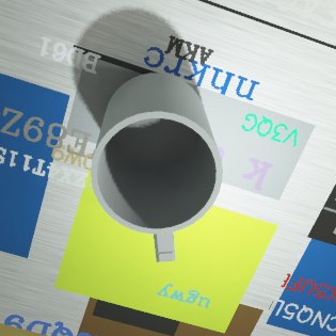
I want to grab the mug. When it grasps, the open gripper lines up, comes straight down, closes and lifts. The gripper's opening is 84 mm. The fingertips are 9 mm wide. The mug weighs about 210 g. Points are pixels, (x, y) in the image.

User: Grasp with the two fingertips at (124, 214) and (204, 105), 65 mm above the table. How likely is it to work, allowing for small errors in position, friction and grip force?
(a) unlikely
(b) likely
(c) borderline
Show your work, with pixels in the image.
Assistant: Way in: clear.
The fingers overlap it by 30 mm from their tips.
Width at the pads: 70 mm
Once gripped, the pads press on it about 10° from head-on.
Weight: about 210 g
Center of mass: (156, 153), 4 mm horizontally from the middle of where it's gripped
The pads can hold that.
Answer: b
